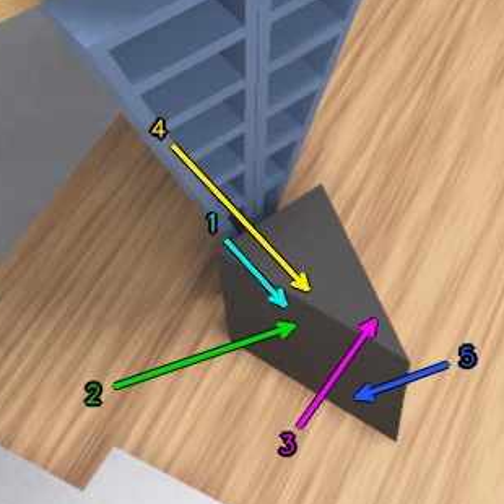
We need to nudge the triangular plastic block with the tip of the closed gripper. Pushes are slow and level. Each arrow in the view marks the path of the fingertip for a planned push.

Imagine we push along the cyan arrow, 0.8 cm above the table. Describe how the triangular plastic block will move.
It slides along with almost no turn.
